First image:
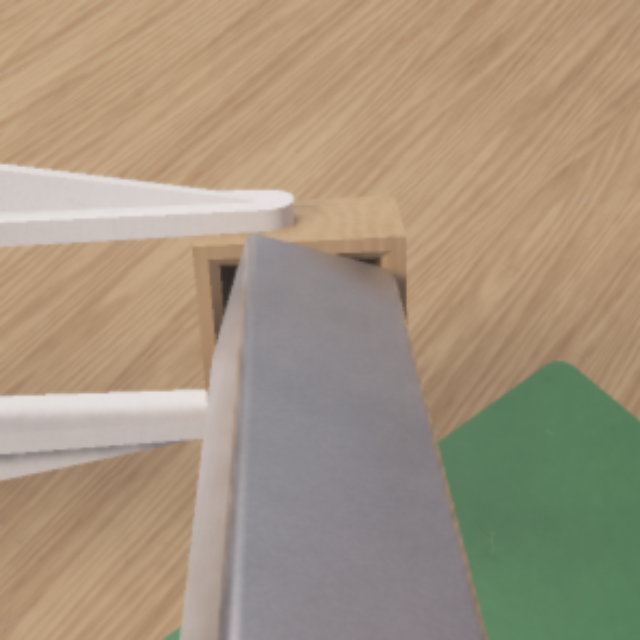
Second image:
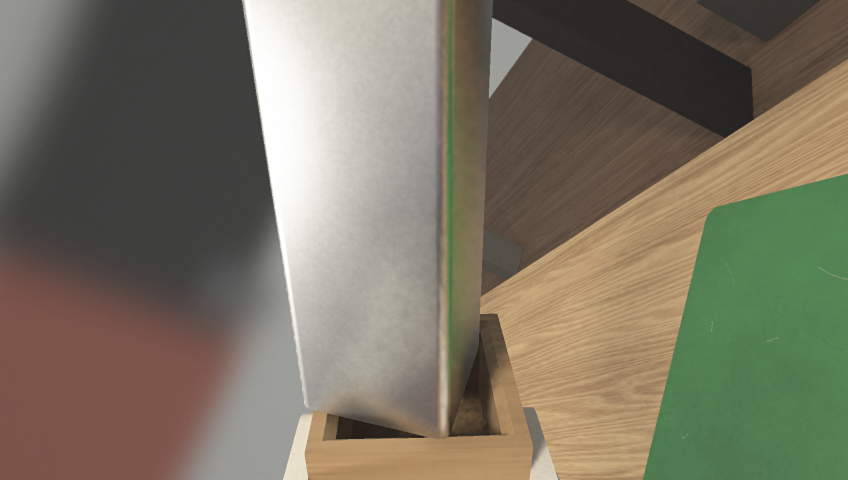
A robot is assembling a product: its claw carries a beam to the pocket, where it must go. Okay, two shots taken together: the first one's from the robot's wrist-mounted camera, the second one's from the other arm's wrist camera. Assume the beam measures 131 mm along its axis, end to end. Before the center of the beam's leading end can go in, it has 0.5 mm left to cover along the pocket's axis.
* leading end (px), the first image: (302, 320)
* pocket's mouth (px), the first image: (304, 339)
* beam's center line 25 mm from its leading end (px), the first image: (305, 377)
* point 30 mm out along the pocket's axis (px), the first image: (308, 410)
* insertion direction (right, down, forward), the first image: [-0.05, -0.46, 0.89]
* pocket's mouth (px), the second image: (417, 371)
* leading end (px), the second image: (397, 371)
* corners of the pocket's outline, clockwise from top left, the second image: (350, 329), (480, 325), (502, 426), (334, 431)
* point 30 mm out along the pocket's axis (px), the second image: (413, 248)
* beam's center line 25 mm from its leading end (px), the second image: (392, 270)
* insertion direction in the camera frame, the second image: [0.02, 0.90, 0.44]
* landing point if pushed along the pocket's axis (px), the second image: (397, 373)
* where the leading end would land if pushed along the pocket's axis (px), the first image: (302, 319)
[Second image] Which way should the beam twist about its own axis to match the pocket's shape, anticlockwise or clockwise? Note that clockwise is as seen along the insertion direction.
anticlockwise
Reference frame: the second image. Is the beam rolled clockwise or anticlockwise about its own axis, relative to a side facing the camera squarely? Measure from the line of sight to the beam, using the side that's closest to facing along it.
clockwise
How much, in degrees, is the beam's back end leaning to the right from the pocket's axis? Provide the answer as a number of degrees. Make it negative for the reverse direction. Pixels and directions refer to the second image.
0
